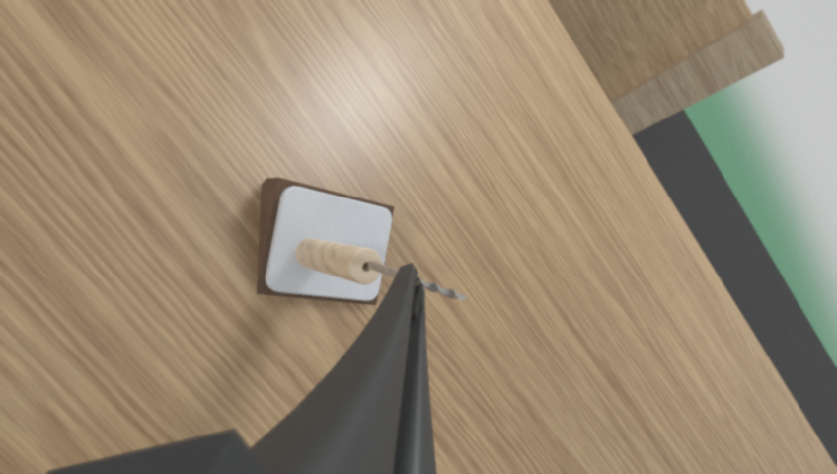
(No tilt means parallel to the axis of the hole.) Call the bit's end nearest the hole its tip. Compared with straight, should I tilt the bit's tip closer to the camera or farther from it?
Farther from the camera.
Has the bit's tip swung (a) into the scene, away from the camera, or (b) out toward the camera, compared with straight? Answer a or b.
b
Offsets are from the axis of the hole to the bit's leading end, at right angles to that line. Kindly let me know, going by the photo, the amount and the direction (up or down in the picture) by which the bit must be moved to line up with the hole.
Down, 1.1 mm
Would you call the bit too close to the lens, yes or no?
Yes
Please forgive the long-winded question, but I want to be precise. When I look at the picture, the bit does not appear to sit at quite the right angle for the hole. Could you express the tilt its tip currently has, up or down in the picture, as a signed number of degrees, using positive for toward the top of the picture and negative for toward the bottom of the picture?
+4°
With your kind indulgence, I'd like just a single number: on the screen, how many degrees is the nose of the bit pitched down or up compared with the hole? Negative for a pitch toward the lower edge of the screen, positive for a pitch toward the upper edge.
+4°
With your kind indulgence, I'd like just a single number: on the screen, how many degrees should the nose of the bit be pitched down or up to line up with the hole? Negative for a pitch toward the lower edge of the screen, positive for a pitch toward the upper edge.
-4°
